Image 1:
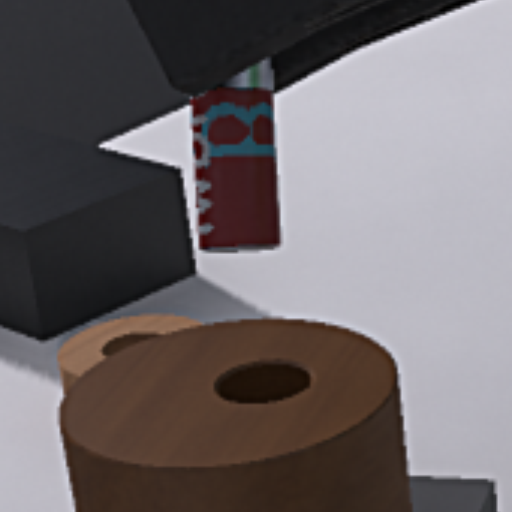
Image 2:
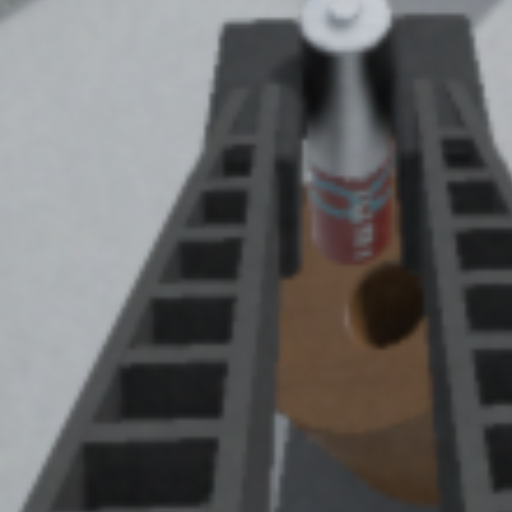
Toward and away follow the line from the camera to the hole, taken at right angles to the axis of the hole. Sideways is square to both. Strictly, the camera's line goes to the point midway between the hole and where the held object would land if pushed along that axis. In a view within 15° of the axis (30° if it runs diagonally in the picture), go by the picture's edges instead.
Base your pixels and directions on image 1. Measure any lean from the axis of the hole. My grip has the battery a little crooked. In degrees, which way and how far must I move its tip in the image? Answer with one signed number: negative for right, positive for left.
-4°

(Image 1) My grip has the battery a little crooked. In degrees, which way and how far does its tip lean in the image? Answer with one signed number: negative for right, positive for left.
4°

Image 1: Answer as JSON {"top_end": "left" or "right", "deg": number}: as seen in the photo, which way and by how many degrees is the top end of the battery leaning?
{"top_end": "right", "deg": 4}

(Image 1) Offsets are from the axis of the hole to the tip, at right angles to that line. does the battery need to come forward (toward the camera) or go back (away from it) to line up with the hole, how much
forward, 3 mm

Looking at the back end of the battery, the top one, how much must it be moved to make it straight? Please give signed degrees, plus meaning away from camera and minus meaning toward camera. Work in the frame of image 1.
-25°

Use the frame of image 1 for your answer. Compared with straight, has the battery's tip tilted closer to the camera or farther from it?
Closer to the camera.

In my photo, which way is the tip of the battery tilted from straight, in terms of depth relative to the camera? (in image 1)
Toward the camera

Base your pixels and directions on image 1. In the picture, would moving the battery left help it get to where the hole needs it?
No

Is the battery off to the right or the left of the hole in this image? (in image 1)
The left

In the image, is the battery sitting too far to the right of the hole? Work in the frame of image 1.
No
